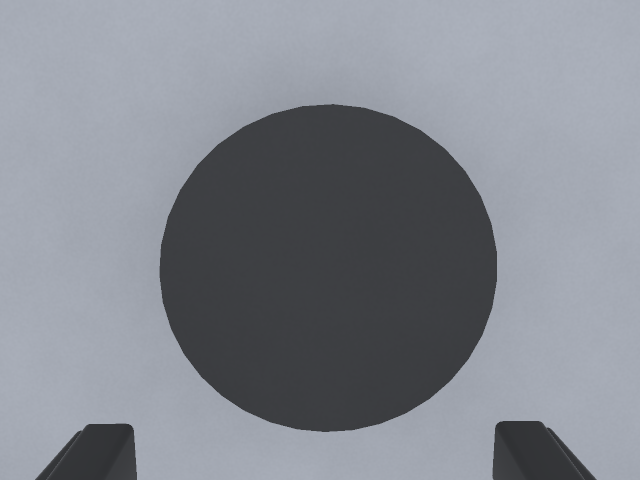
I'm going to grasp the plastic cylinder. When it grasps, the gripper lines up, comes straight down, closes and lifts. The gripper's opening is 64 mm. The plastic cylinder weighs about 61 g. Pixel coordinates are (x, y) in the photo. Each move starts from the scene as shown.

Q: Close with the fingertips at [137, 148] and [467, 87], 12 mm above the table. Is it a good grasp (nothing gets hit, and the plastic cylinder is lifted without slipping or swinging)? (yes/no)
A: no

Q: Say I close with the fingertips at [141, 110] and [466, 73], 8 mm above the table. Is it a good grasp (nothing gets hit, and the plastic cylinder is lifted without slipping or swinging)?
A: No.
